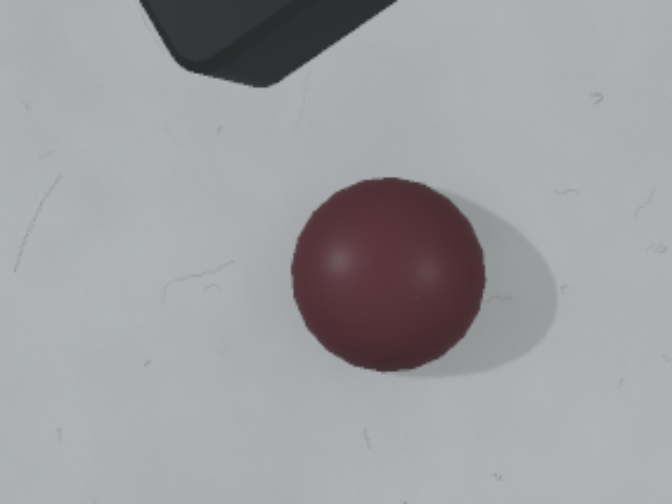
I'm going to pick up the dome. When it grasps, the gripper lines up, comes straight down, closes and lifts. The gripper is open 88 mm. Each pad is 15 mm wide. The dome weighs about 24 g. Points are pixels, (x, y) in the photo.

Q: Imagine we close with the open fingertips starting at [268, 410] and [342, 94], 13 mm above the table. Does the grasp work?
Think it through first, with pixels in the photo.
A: Way in: clear.
The fingers overlap it by 10 mm from their tips.
They meet a corner or a slope.
That's too steep for friction to hold.
Answer: No
